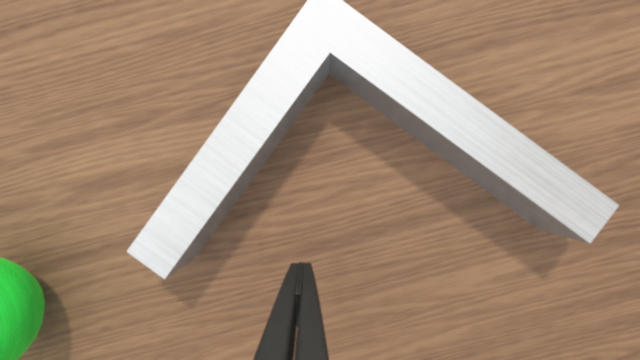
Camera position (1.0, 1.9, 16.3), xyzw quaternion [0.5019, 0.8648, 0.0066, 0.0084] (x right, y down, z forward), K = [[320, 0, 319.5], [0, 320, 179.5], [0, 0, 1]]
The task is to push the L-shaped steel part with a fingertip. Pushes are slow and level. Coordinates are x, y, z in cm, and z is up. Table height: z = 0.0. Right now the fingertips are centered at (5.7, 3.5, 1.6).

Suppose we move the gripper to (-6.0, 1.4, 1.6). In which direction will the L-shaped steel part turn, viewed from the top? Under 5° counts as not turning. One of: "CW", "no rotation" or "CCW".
no rotation

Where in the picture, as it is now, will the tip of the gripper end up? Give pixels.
(389, 35)

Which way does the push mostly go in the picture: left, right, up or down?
up

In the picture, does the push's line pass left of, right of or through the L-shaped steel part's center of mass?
Through it
